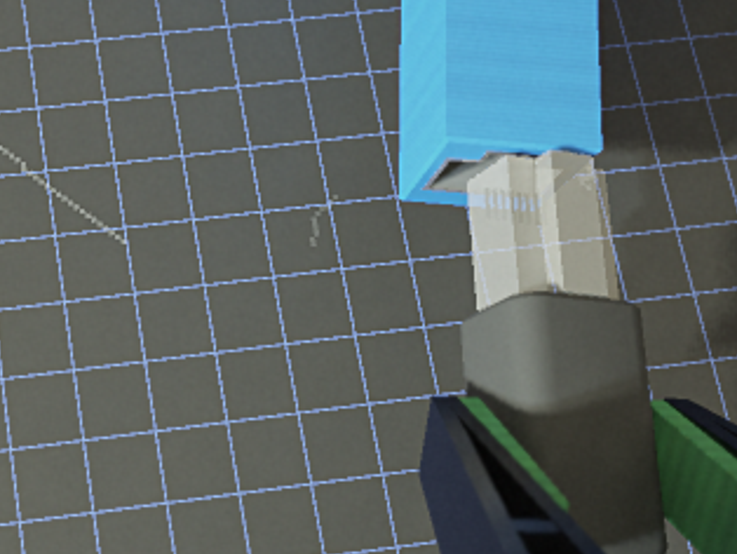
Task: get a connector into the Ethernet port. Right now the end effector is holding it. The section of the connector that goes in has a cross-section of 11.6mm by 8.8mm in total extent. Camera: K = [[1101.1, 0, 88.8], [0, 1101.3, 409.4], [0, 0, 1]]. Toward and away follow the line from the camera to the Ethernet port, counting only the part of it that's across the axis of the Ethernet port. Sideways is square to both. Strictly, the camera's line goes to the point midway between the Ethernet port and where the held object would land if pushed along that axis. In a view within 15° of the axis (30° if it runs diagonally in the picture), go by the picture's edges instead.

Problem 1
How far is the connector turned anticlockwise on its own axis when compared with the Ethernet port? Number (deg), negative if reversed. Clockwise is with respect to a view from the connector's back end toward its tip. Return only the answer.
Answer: -14

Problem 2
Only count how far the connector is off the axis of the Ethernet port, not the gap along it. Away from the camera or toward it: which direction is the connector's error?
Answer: Toward the camera.

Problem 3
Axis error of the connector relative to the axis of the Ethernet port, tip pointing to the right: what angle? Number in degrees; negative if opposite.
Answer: -4

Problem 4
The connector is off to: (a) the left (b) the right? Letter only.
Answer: b

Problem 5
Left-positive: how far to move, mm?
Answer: 4 mm

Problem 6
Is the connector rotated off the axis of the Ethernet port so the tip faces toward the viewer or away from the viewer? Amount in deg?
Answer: toward, 1°

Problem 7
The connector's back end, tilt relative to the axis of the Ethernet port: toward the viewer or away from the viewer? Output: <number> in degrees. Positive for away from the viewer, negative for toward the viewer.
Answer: 1
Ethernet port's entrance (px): [494, 178]
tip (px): [534, 174]
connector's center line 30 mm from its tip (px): [561, 460]
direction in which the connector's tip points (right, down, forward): [0.00, -0.97, 0.23]
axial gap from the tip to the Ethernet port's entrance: 1 mm
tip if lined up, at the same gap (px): [494, 184]
